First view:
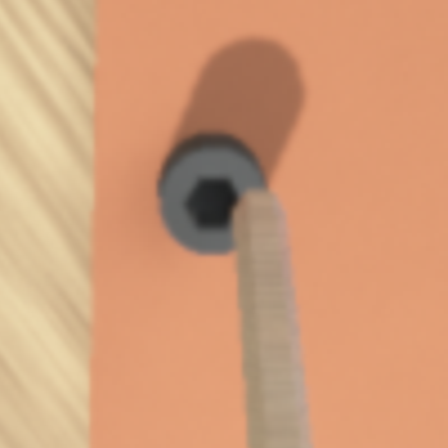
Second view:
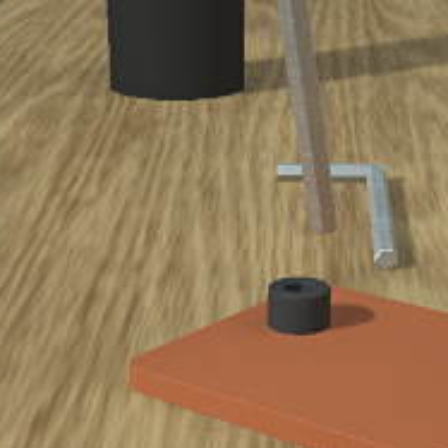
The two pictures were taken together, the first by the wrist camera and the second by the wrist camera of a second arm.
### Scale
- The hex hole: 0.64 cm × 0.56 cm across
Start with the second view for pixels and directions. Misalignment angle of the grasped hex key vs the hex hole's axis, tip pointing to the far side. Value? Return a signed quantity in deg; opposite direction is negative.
12

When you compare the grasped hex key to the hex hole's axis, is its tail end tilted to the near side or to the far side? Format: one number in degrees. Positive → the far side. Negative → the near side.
-12

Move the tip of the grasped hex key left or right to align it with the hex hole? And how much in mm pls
left, 4.5 mm

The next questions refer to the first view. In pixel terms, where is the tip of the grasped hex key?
(259, 210)

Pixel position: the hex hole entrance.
(214, 202)

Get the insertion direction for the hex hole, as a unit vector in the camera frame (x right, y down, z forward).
[0.00, -0.48, 0.88]

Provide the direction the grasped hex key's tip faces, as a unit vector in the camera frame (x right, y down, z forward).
[0.02, -0.69, 0.72]

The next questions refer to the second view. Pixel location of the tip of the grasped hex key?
(324, 228)

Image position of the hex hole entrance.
(299, 286)

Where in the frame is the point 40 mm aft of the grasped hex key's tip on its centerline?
(295, 23)

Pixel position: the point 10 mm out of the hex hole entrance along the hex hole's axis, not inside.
(300, 236)

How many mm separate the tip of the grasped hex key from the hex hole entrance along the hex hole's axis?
11.8 mm

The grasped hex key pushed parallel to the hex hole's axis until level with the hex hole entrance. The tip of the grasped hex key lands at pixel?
(322, 287)

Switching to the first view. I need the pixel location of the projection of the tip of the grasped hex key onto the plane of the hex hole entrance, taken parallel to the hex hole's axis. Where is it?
(251, 184)

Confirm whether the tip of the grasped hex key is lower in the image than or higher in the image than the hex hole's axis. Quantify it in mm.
higher, 2.0 mm

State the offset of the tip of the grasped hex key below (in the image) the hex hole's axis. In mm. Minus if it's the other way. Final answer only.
-2.0
